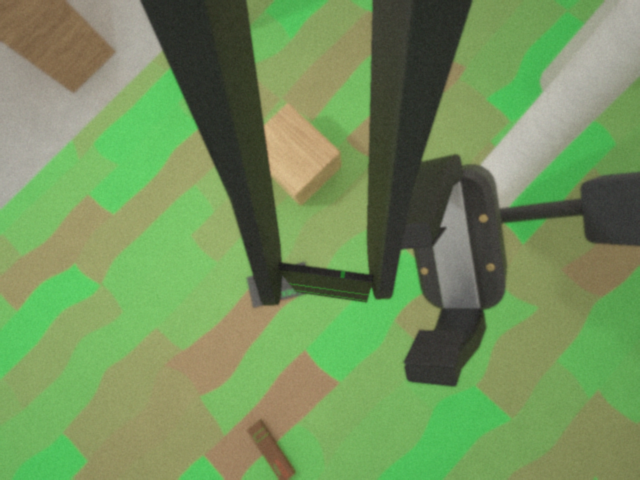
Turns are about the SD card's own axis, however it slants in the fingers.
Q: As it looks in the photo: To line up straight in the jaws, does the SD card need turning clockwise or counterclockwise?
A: counterclockwise

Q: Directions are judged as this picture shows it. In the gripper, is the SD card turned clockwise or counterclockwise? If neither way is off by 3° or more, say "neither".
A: clockwise

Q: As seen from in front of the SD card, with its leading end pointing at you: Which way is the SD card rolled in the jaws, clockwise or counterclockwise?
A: counterclockwise
